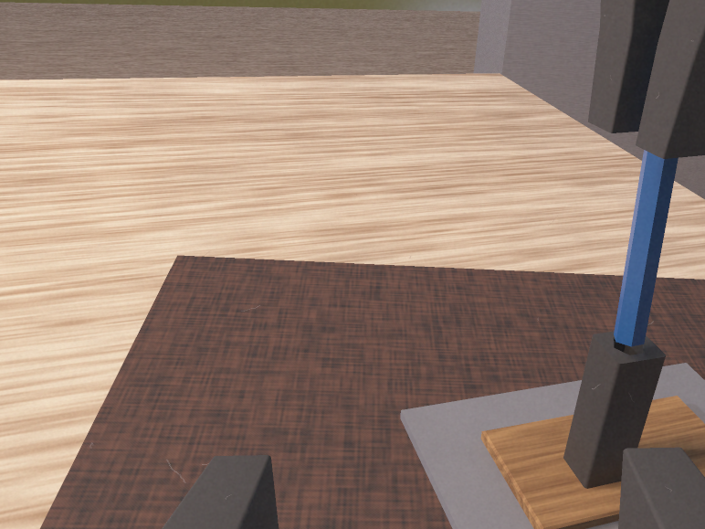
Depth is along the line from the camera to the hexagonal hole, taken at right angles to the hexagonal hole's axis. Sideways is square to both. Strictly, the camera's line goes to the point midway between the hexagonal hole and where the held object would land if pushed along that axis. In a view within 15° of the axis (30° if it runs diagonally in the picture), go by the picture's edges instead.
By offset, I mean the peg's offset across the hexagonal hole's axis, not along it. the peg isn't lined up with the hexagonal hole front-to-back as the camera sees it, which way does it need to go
back, away from the camera

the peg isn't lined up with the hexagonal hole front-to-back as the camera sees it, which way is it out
forward, toward the camera

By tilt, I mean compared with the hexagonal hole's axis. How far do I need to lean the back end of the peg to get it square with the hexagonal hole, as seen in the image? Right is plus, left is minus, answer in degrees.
5°

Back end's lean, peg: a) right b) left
b

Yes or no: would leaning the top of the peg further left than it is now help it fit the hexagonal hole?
no

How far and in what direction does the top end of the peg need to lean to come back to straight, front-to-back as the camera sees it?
6° toward the camera

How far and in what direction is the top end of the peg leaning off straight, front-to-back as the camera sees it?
6° away from the camera

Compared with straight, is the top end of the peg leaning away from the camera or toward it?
Away
